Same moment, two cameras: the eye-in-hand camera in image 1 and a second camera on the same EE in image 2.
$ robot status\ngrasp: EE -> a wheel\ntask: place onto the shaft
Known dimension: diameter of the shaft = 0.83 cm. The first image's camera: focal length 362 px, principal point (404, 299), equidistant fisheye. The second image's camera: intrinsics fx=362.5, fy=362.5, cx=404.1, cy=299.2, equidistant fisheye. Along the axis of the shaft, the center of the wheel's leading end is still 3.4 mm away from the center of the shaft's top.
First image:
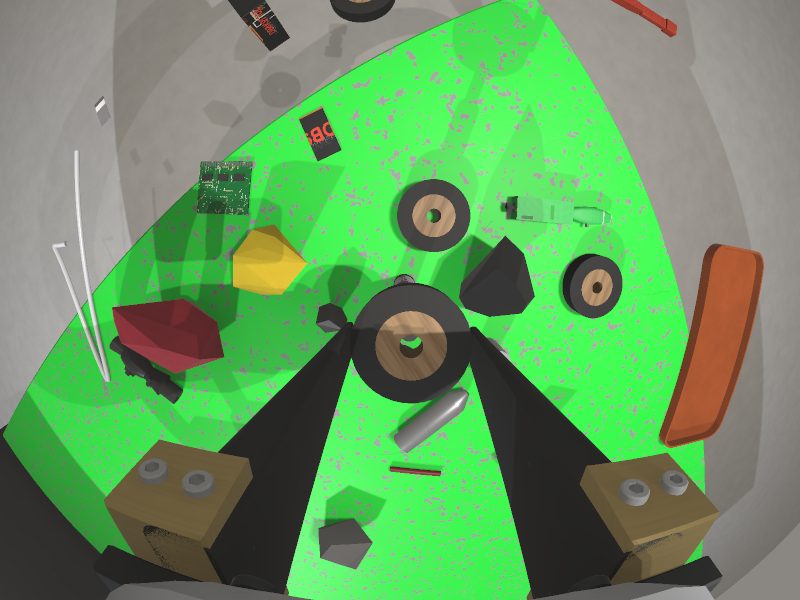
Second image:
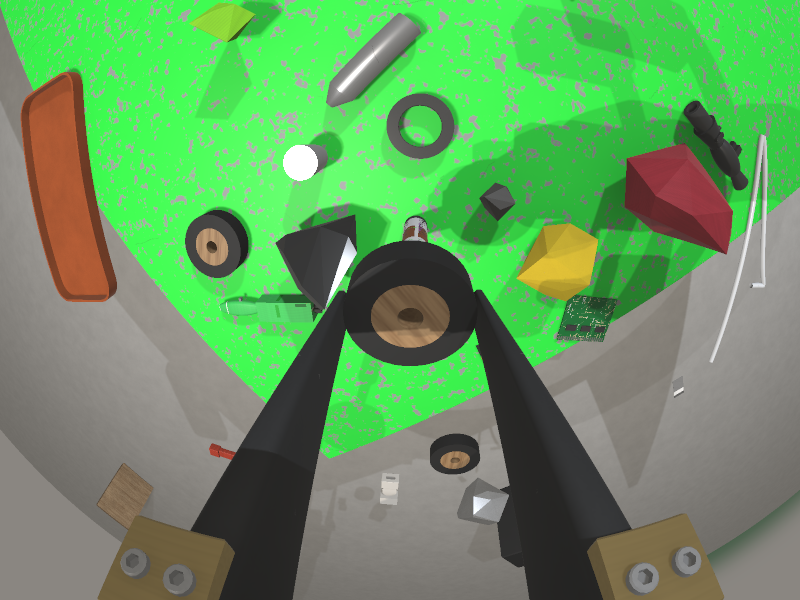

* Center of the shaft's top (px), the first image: (409, 333)
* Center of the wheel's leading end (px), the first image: (410, 338)
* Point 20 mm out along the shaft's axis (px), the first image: (411, 349)
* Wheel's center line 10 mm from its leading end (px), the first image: (411, 343)
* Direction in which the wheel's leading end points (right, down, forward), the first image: [0.01, -0.12, 0.99]
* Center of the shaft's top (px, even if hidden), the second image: (411, 294)
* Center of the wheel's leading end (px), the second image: (410, 295)
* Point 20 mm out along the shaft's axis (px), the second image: (410, 319)
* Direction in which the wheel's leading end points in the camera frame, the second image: [0.01, -0.57, 0.82]
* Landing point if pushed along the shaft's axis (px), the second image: (410, 292)
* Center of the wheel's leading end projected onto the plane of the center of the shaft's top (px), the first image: (410, 335)
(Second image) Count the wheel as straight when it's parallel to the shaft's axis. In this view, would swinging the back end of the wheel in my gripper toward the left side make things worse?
No
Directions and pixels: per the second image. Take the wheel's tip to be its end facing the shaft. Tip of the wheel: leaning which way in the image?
Left
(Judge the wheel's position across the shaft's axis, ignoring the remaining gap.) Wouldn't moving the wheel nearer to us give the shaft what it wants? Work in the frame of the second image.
No
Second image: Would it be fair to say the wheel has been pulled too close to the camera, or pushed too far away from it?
pulled
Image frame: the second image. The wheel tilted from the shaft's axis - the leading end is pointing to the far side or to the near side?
Near side
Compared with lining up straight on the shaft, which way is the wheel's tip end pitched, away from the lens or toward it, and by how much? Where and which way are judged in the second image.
Toward the lens, 8°
